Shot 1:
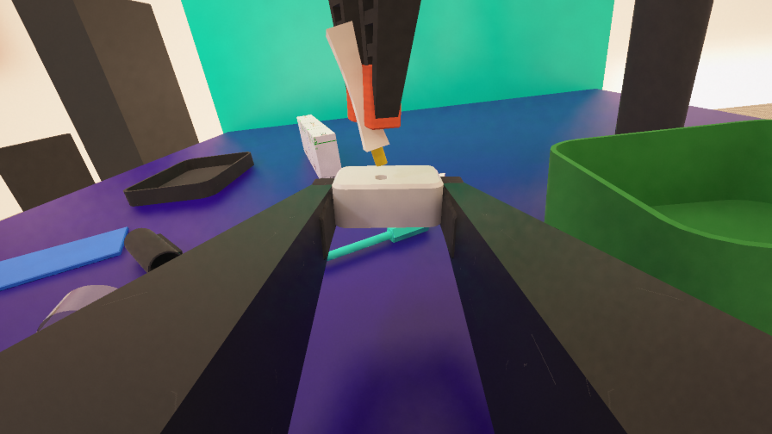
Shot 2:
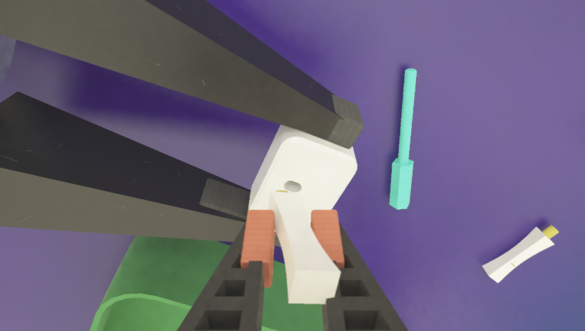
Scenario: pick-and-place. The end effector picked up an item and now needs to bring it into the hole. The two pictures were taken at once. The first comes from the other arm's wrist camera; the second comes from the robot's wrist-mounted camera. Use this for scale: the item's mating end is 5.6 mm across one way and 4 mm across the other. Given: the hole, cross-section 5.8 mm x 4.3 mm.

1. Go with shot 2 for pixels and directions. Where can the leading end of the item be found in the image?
[281, 195]
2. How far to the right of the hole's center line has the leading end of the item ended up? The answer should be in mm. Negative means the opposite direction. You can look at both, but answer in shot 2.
-3.6
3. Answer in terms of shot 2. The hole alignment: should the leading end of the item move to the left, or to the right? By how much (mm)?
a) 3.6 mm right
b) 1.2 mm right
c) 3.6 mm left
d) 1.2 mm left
a
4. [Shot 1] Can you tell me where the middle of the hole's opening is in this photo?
[381, 177]
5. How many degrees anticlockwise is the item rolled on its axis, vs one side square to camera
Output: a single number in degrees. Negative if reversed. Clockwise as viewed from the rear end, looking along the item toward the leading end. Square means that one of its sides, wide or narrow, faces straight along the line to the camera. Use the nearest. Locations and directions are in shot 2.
-28
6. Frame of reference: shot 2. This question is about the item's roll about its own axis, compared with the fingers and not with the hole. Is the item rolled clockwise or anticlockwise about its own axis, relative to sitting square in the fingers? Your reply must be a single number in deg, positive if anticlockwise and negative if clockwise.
-11
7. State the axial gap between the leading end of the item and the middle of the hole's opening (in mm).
5.9
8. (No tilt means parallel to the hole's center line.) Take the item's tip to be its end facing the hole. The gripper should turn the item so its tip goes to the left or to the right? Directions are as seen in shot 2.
So the tip goes to the right.
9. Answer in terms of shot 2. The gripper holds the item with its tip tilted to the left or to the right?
The tip is tilted to the left.
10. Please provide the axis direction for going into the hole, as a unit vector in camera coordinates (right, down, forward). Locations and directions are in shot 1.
[0.02, 0.91, 0.42]
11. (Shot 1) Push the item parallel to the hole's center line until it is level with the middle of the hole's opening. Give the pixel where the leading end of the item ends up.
[381, 180]
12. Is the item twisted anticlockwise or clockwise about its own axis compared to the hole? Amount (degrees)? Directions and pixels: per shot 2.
12° anticlockwise
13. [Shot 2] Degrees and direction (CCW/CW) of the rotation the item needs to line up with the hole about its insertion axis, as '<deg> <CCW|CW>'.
12 CW
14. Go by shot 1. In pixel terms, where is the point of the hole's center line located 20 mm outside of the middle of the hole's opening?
[379, 120]
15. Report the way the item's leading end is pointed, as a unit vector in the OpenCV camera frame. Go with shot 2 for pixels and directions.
[-0.18, -0.35, 0.92]
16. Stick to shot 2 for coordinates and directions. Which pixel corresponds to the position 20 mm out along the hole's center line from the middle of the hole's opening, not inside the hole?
[292, 231]
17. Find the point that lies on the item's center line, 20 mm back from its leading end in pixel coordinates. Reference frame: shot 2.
[293, 228]
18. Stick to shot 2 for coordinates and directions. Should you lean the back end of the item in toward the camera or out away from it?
away
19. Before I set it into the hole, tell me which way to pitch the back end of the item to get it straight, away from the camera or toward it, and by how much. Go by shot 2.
Away from the camera by 14°
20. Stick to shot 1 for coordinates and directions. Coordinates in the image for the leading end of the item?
[381, 164]
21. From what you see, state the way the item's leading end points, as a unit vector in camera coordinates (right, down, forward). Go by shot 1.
[0.30, 0.89, 0.33]
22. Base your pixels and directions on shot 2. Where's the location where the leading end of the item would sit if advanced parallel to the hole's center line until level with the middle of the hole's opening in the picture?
[281, 184]
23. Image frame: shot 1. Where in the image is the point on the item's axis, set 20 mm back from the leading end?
[363, 106]
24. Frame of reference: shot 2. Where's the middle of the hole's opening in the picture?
[292, 187]
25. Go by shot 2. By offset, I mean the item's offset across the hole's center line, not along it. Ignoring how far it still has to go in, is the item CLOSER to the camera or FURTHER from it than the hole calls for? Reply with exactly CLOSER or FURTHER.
CLOSER
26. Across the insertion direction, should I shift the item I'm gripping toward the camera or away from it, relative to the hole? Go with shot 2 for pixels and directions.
I should shift it away from the camera.
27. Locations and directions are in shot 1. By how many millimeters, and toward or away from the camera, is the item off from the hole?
3.8 mm toward the camera.
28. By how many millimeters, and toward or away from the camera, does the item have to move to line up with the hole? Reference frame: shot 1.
3.8 mm away from the camera.
